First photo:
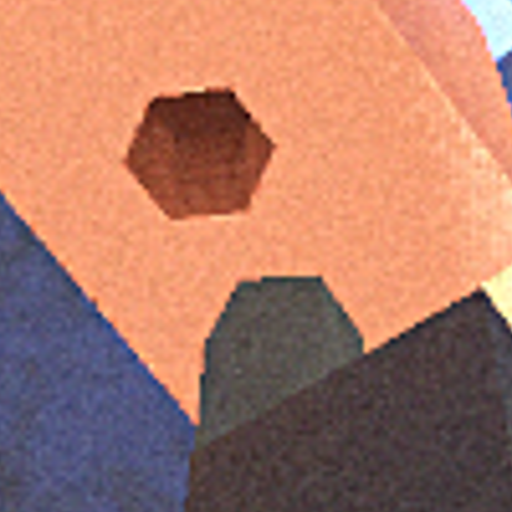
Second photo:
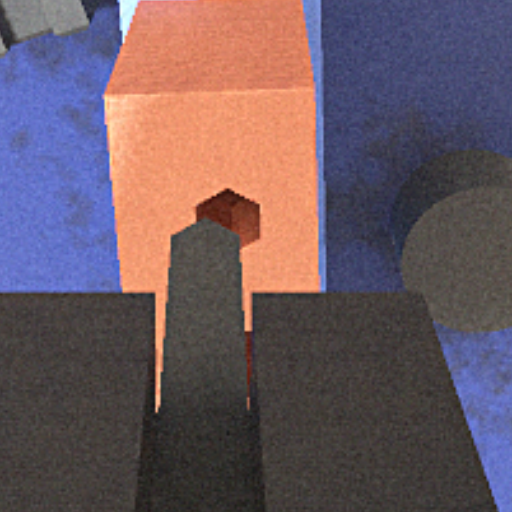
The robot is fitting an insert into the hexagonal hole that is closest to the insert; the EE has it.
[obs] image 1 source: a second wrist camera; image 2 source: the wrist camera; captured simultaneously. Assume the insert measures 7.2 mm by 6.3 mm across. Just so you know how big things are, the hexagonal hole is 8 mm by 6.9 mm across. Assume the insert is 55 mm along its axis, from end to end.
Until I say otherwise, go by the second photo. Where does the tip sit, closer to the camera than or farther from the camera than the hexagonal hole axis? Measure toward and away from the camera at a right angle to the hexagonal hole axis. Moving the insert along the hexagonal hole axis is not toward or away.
closer
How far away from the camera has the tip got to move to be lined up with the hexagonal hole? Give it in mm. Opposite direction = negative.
+4.6
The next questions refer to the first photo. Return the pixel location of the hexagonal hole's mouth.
(199, 156)
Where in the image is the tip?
(283, 336)
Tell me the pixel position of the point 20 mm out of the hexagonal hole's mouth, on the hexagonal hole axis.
(191, 323)
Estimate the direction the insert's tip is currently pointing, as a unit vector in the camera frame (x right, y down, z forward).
[0.00, -0.36, 0.93]
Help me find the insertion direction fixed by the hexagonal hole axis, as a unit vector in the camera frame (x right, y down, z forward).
[-0.03, -0.34, 0.94]
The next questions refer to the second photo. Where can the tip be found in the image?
(205, 251)
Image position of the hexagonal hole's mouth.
(228, 223)
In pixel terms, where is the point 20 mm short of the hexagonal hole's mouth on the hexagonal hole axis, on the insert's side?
(223, 323)
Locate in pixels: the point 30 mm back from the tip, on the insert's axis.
(203, 461)
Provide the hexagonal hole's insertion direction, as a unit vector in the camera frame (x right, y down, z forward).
[0.04, -0.36, 0.93]
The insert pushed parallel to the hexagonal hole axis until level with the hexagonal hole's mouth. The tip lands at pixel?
(211, 182)
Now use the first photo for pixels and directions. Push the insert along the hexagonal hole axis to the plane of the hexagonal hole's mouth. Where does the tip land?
(278, 209)
